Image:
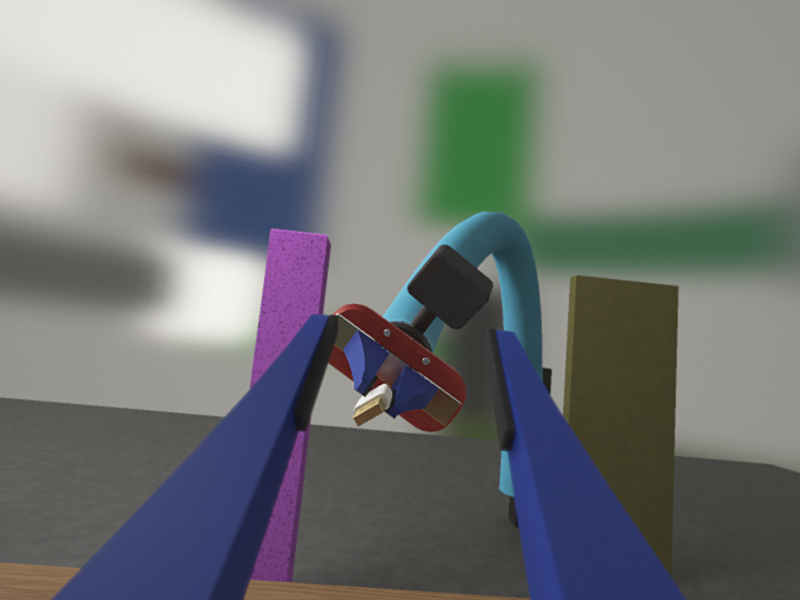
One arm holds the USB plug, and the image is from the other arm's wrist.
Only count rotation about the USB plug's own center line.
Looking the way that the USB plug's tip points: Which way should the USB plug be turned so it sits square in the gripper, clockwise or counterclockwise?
Clockwise

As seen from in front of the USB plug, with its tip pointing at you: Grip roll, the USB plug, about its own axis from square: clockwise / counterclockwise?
Clockwise
